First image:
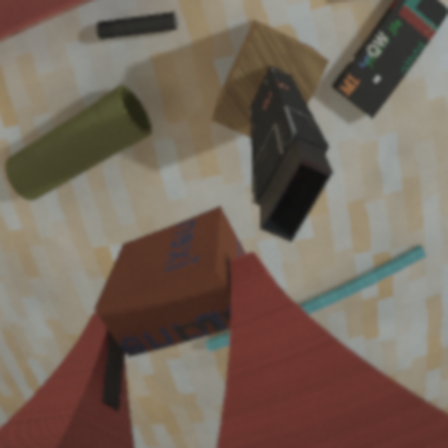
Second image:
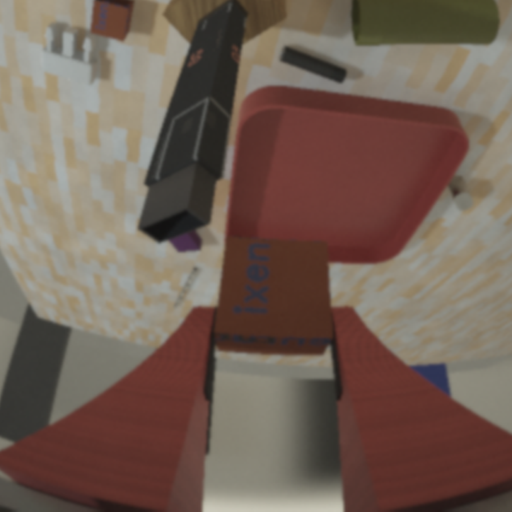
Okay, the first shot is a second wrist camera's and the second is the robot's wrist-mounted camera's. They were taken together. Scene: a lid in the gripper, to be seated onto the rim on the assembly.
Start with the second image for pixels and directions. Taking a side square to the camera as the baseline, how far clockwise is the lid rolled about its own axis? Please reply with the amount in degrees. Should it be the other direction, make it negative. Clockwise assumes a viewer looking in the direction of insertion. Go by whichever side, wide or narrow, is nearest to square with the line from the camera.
3

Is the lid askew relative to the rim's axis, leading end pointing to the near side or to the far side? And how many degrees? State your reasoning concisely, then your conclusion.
If it were straight, the lid would be seen about 59° from end-on
It's seen about 58° from end-on
Its tail end leans 59 - 58 = 1° to the near side, so its leading end points to the far side
Final answer: far side, 1°

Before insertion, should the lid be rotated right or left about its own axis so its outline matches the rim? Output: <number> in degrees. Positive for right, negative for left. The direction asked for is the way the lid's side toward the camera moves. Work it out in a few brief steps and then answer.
Across its leading end, its midline runs from (226, 249) to (323, 254)
Matched to the rim, that would run from (237, 265) to (316, 237)
So it's rolled about 38° right
Final answer: -38

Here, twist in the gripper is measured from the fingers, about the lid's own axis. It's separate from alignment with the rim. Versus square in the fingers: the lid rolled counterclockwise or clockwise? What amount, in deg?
clockwise, 3°
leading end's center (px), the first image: (183, 248)
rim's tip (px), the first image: (296, 201)
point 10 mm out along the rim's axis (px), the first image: (301, 223)
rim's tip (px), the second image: (172, 227)
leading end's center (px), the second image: (275, 252)
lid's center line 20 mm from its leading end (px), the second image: (272, 329)
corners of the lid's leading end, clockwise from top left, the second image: (225, 235), (327, 240), (319, 267), (227, 262)
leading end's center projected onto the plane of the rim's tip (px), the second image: (275, 238)
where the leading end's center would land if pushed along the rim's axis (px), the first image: (186, 238)
